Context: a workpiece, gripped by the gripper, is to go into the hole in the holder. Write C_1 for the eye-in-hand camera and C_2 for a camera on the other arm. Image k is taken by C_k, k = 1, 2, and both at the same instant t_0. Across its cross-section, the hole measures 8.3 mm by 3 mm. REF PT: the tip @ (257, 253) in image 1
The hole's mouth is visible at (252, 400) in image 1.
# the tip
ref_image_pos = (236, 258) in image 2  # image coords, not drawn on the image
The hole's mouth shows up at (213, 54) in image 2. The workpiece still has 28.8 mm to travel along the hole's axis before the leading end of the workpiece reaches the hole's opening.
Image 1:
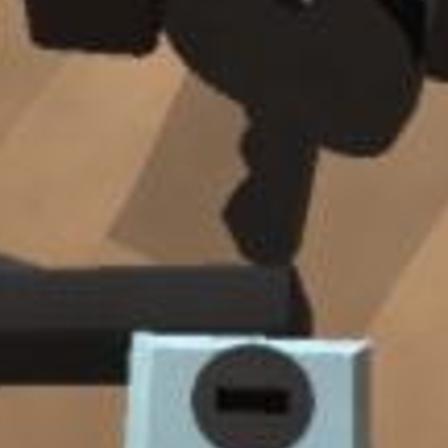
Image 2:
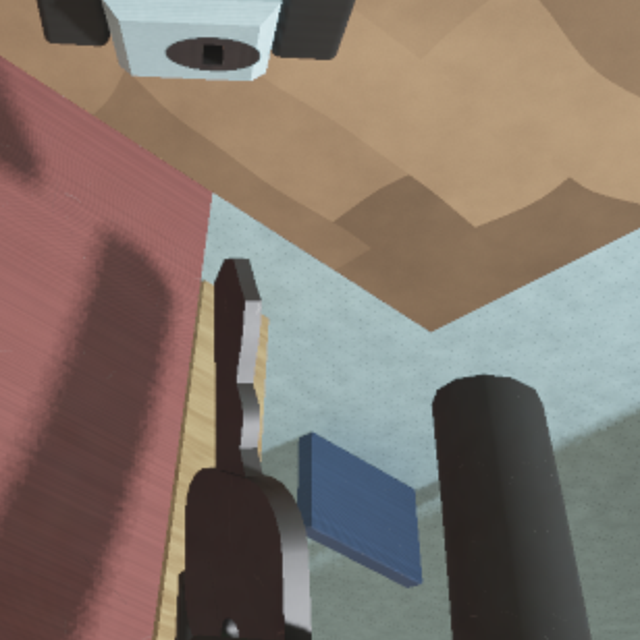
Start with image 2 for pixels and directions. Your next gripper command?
Tilt the workpiece's rear end 3° to the left and 2° nearer to the camera, pivoting on its tip. Roll it 30° anticlockwise, as seen from its rear end. Move the workpiece 4 mm to the left. Then slide it straight in.

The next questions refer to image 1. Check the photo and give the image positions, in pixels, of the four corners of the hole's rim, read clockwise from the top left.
(216, 386), (290, 389), (289, 414), (215, 412)

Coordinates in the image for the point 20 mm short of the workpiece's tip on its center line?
(273, 143)

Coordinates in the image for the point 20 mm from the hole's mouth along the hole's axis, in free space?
(257, 330)

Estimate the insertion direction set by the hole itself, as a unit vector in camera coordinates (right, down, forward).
[0.00, 0.49, 0.87]

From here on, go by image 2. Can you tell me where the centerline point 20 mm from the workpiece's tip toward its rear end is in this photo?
(239, 420)

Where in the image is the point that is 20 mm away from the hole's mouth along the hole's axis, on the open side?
(206, 192)

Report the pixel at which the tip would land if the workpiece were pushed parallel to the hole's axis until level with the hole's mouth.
(243, 55)

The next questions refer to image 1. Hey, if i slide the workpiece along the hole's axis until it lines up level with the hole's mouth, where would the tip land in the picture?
(250, 363)
